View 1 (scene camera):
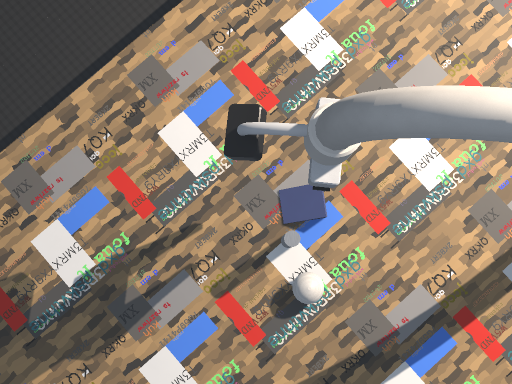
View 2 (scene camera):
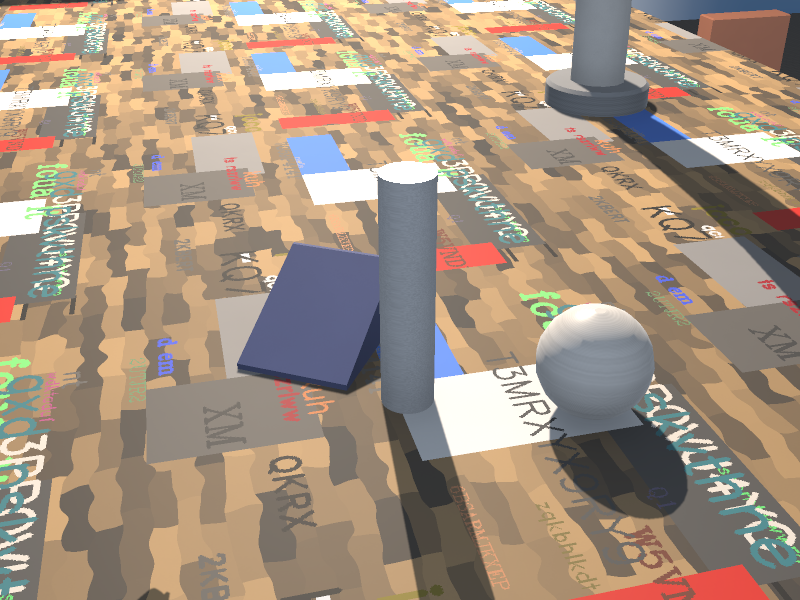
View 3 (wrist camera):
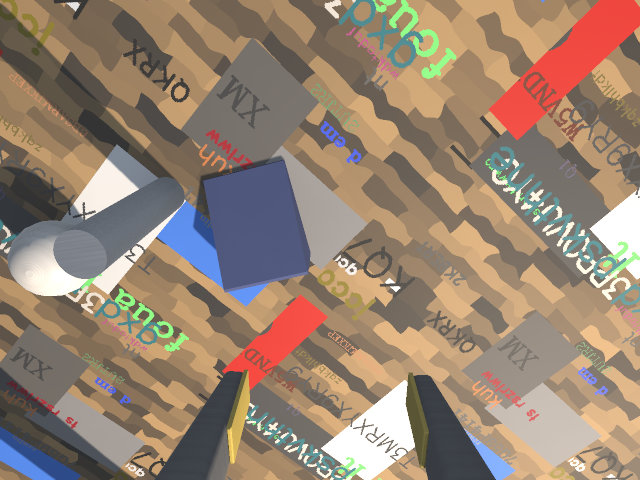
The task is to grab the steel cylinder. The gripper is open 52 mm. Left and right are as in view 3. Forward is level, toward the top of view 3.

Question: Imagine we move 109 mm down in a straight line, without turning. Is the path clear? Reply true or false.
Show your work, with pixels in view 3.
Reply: Path of the gripper's tip: [327, 386] to [329, 257]
Height above the table: 171 mm to 61 mm
Nothing is in the way.
Answer: true
